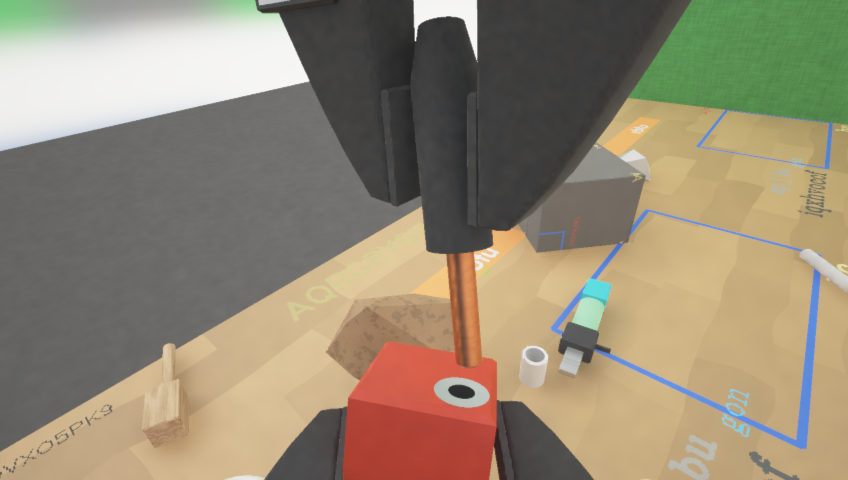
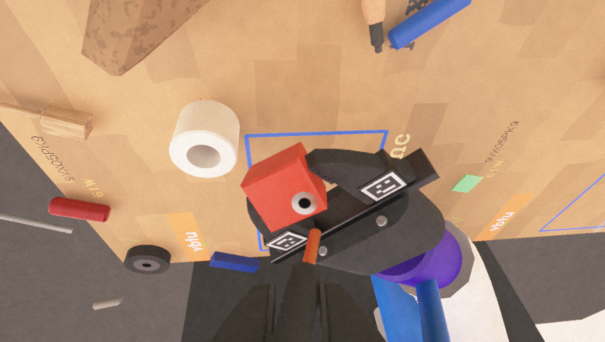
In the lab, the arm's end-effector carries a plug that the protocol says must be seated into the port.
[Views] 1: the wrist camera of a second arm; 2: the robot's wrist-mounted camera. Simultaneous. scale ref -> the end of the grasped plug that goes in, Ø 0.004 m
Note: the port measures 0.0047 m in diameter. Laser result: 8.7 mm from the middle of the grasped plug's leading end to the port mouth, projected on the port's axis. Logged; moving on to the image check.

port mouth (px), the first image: (461, 391)
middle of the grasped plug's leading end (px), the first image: (469, 364)
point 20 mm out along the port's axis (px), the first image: (475, 278)
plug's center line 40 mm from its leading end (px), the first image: (446, 85)
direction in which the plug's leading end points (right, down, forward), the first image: [0.10, 0.98, 0.17]
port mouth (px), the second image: (304, 203)
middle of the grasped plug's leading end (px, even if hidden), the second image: (315, 231)
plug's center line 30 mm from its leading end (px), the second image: (298, 310)
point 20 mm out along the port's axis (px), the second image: (302, 236)
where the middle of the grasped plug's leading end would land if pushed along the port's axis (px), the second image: (315, 217)
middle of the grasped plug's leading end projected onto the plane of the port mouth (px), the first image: (462, 417)
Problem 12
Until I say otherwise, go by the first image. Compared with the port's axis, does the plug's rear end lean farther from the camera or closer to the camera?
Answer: closer
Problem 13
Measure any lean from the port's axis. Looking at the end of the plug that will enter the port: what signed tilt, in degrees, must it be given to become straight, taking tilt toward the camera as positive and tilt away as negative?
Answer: 2°
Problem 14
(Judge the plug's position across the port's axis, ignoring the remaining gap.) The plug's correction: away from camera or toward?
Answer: Away from the camera.
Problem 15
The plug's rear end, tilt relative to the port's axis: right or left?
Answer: left
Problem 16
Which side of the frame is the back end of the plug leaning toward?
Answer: Left
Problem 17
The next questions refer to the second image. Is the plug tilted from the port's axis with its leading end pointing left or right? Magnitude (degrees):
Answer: right, 8°
